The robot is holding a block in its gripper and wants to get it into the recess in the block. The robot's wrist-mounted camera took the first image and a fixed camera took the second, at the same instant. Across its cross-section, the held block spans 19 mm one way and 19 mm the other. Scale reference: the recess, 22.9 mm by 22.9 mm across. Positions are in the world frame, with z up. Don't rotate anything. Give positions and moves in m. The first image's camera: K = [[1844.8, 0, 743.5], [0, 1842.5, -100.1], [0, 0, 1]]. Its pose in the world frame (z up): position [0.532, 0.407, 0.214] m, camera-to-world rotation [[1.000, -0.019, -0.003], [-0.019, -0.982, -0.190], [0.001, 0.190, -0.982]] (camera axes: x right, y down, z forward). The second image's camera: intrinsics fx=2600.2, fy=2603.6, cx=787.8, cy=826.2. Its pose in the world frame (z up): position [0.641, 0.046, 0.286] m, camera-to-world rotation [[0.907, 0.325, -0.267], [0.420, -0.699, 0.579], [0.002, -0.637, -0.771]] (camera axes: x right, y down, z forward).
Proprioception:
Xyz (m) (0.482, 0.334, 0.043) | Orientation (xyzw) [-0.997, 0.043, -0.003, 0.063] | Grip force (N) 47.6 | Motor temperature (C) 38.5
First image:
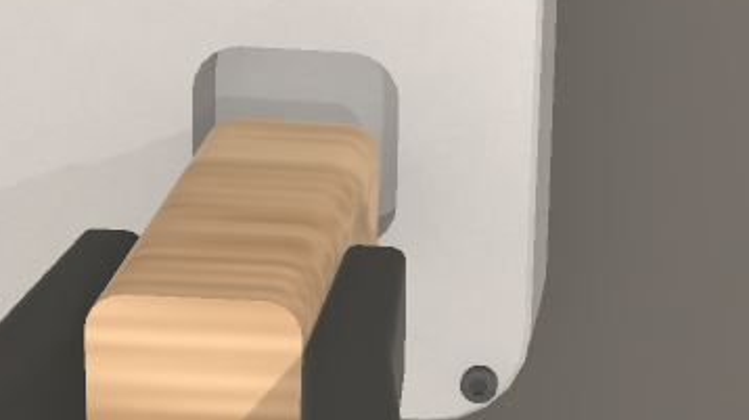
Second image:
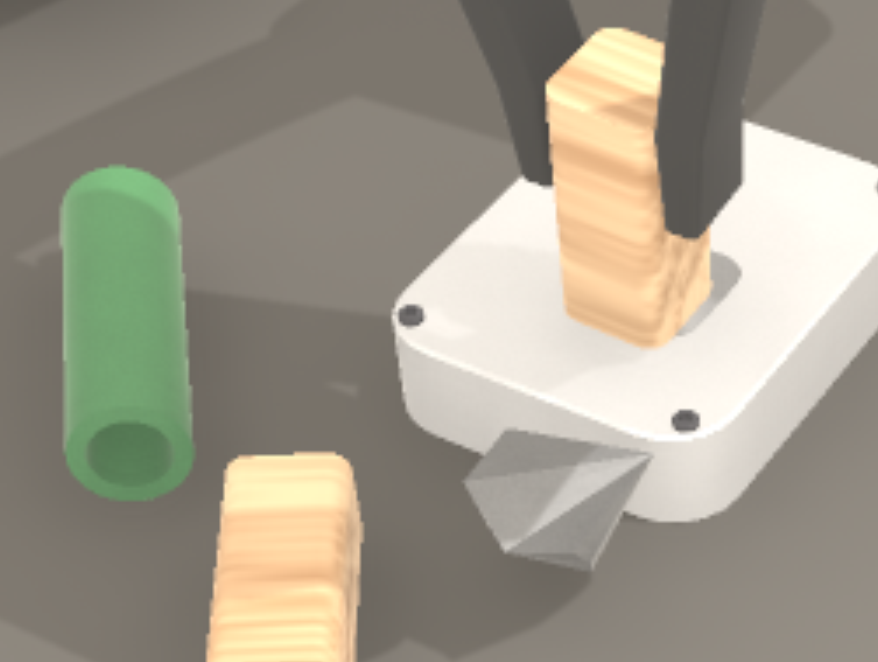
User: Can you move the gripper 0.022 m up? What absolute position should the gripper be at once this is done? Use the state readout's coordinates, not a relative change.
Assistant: (0.482, 0.334, 0.065)
